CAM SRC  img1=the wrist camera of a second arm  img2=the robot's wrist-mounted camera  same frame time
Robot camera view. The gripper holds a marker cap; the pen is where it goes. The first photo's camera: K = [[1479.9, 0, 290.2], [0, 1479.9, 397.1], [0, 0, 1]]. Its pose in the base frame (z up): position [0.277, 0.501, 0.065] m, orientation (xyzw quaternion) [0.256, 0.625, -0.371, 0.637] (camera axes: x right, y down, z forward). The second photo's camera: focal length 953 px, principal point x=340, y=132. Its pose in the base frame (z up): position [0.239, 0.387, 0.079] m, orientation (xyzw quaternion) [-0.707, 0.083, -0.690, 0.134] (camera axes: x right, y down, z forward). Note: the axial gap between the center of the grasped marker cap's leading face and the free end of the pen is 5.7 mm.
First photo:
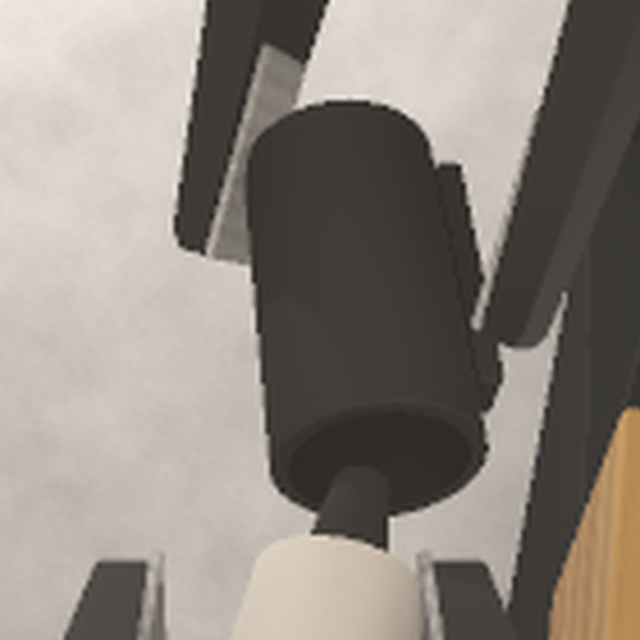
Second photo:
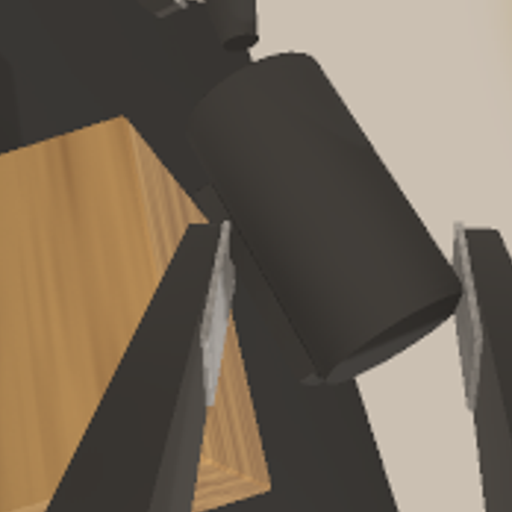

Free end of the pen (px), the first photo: x=362, y=482
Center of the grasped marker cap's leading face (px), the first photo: x=379, y=464
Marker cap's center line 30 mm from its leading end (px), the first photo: x=343, y=206
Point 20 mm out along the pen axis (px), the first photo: x=402, y=302
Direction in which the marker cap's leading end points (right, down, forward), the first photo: [0.08, 0.82, -0.57]
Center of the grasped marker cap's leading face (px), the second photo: x=252, y=100
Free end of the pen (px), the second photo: x=240, y=43
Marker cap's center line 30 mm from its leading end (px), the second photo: x=375, y=302
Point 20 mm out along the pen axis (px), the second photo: x=275, y=195
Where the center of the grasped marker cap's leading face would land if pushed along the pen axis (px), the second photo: x=243, y=60
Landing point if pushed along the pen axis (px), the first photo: x=367, y=518

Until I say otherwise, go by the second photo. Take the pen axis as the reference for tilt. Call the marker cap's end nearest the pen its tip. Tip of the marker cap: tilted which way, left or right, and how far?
16° to the left

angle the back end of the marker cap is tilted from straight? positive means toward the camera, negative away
+5°

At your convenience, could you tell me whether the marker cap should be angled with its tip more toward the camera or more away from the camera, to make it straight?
Toward

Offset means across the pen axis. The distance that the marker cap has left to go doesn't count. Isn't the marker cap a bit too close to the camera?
No

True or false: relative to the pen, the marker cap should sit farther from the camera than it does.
False
